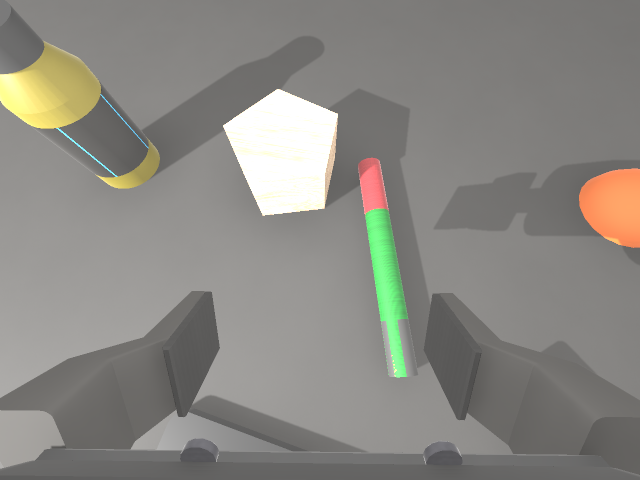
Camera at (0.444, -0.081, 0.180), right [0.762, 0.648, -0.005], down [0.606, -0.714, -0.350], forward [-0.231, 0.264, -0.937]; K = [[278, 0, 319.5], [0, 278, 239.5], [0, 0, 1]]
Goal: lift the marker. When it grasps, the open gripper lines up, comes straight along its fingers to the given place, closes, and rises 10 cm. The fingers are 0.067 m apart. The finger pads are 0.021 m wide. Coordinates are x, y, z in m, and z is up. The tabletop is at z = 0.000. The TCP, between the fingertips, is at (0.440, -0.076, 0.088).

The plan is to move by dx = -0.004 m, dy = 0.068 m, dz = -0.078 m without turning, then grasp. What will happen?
It's held firmly, and lifts cleanly.
